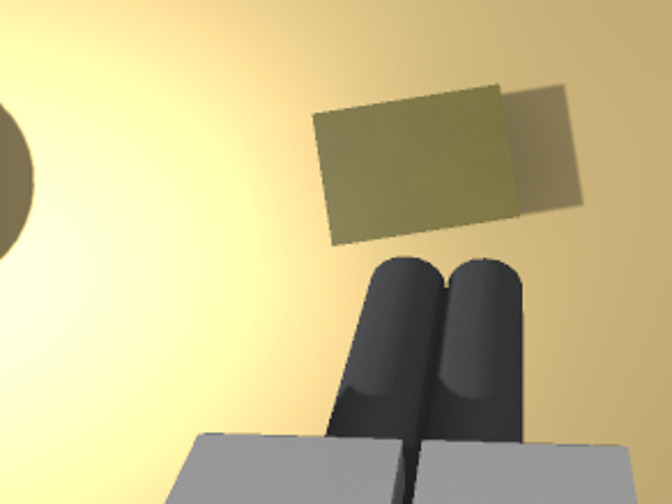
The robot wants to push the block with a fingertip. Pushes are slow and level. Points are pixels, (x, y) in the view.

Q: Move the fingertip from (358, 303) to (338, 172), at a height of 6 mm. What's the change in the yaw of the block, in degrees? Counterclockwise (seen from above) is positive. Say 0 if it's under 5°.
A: -38

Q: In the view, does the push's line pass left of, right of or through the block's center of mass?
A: Left of it

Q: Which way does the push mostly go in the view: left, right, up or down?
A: up
